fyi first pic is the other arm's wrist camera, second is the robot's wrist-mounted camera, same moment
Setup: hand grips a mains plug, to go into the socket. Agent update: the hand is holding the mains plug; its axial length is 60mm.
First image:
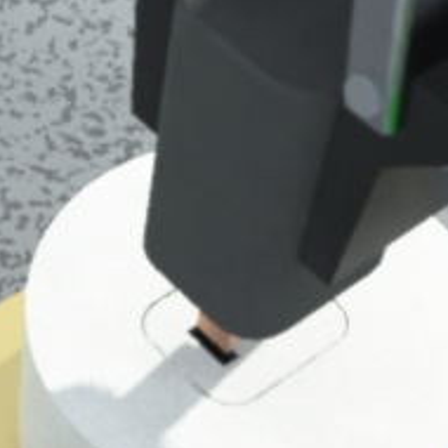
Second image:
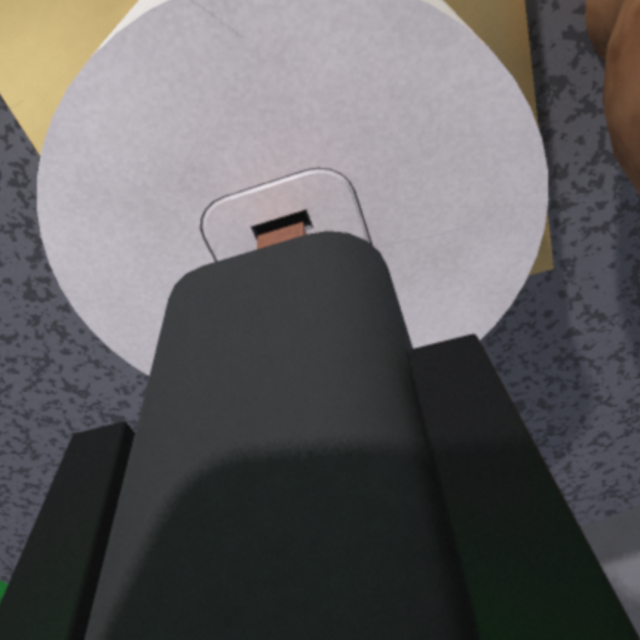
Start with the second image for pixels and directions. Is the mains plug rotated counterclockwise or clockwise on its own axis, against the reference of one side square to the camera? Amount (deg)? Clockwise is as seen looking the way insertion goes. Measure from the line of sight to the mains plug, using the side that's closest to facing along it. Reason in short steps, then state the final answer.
Across its tip, its midline runs from (275, 275) to (319, 262)
Square to the camera, that would run from (274, 269) to (320, 268)
So it's rolled about 17° counterclockwise
Answer: 17° counterclockwise

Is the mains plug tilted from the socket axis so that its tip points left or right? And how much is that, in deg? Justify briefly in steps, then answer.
Tip at (297, 269)
30 mm back along its center line: (303, 446)
If it were straight, that would be at (303, 446)
The difference has a component of 0.4 px left
At about 10.17 px/mm, that's 0.4 / 10.17 = 0.0 mm
Its tail end leans asin(0.0 / 30) = 0° that way
Answer: 0°

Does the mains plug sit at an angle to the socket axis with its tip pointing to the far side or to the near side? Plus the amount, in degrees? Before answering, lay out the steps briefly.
Tip at (297, 269)
30 mm back along its center line: (303, 446)
If it were straight, that would be at (303, 446)
The difference has a component of 0.4 px to the far side
At about 6.48 px/mm, that's 0.4 / 6.48 = 0.1 mm
Its tail end leans asin(0.1 / 30) = 0° that way
Answer: 0°
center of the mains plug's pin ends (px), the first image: (247, 315)
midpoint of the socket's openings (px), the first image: (245, 322)
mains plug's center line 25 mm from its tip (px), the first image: (274, 199)
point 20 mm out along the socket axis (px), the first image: (266, 231)
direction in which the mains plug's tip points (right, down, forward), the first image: [-0.05, 0.62, 0.78]
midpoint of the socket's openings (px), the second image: (297, 263)
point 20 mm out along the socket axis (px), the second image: (301, 365)
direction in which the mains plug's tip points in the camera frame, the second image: [0.01, -0.60, 0.80]
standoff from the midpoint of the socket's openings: 1.4 mm
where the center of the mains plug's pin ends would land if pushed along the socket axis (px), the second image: (297, 263)
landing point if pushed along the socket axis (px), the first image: (245, 321)
